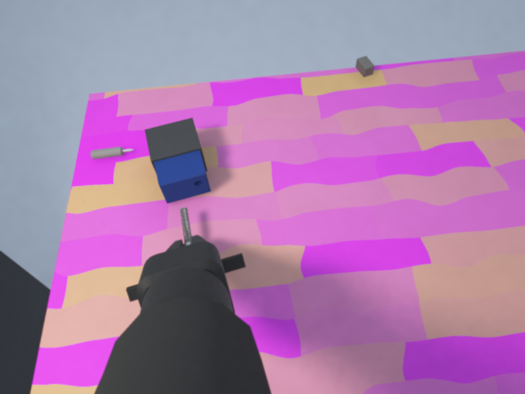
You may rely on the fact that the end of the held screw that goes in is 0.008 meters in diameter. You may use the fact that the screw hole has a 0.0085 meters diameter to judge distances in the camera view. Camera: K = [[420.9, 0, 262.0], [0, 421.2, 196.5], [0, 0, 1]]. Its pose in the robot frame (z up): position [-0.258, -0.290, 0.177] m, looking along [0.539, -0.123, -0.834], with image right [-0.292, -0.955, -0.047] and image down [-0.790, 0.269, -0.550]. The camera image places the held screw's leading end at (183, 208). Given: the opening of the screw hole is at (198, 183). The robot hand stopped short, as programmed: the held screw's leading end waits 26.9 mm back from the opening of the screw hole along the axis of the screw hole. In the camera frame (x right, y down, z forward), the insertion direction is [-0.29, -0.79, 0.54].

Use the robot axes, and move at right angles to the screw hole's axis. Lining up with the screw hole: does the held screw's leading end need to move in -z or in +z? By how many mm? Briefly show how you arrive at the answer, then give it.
Move right ≈ 20.9 mm, along [0.00, -1.00, -0.05]
Move away from the camera ≈ -0.3 mm, along [0.00, 0.05, -1.00]
z: 20.9 × -0.05 + -0.3 × -1.0 = -0.7 mm
Final answer: -z, 0.7 mm

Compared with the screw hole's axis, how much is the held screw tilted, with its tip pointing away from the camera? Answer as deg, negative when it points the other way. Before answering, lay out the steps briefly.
If it were straight, the held screw would be seen about 56° from end-on
It's seen about 59° from end-on
Its rear end leans 59 - 56 = 3° away from the camera, so its tip points toward the camera
Final answer: -3

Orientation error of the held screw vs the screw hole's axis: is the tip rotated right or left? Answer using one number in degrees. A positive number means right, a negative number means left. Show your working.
Tip at (183, 208)
30 mm back along its center line: (187, 234)
If it were straight, that would be at (189, 233)
The difference has a component of 2.4 px left
At about 1.04 px/mm, that's 2.4 / 1.04 = 2.3 mm
Its rear end leans asin(2.3 / 30) = 4° that way, so its tip points right
Final answer: 4

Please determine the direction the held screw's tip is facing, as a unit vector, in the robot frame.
[1.00, -0.08, 0.05]

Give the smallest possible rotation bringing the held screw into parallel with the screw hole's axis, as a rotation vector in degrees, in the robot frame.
[0, 3, 5]

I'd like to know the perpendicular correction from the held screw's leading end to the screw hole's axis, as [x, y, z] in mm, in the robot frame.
[0.0, -20.9, -0.7]

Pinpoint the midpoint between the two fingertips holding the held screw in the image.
(187, 240)

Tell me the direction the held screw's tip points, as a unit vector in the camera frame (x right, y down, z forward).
[-0.22, -0.84, 0.51]

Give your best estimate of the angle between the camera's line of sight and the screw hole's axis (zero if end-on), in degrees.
53 degrees

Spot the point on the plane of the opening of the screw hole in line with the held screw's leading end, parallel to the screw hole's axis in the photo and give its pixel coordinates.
(178, 188)
